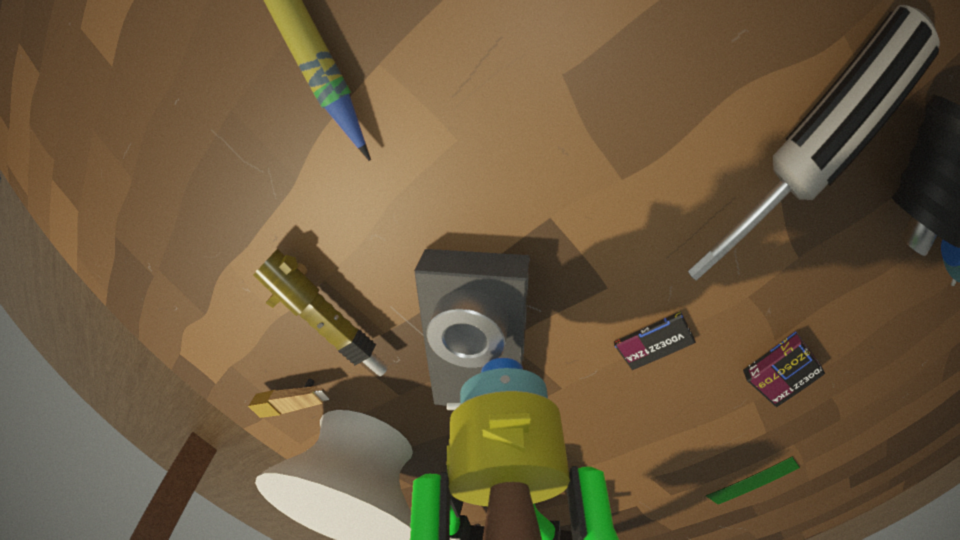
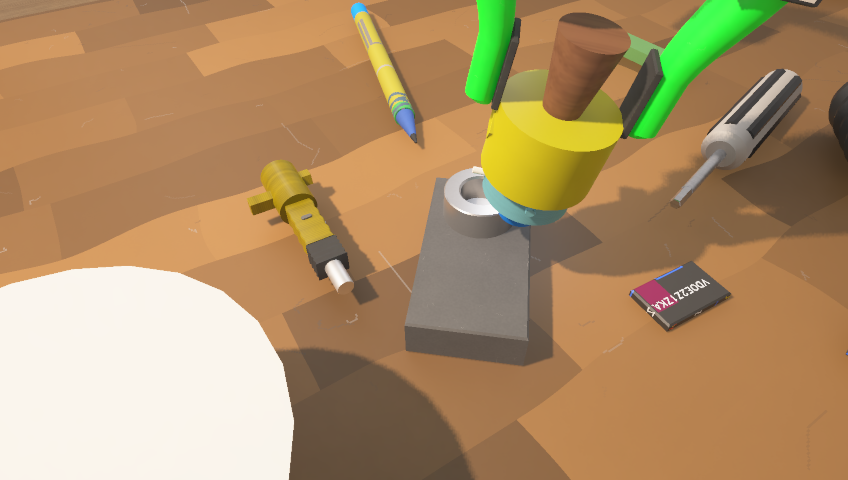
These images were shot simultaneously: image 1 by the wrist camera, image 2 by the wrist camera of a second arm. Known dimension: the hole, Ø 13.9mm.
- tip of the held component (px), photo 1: x=502, y=370
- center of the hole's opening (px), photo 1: x=465, y=341
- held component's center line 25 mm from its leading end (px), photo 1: x=506, y=437
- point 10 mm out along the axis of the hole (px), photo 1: x=459, y=364
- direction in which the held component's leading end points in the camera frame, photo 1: [-0.02, -0.64, 0.77]
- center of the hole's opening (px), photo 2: x=481, y=190
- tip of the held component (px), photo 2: x=517, y=211
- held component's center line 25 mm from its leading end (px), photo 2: x=542, y=153
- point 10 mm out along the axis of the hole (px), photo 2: x=483, y=166
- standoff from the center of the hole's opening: 1 mm
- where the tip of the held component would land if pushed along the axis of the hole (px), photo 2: x=516, y=214
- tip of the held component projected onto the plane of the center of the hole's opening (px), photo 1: x=502, y=367

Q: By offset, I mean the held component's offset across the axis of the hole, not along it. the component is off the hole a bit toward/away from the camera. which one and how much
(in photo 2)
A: toward, 10 mm

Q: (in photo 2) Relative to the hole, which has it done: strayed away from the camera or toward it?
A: toward

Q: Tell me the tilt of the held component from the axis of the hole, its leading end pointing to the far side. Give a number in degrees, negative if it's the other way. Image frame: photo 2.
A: +5

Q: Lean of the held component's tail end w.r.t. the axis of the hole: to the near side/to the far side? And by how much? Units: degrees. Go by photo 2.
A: 5 degrees to the near side

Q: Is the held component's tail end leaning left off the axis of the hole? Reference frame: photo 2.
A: no

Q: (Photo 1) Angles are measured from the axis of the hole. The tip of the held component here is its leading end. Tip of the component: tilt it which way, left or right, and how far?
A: 10° to the right
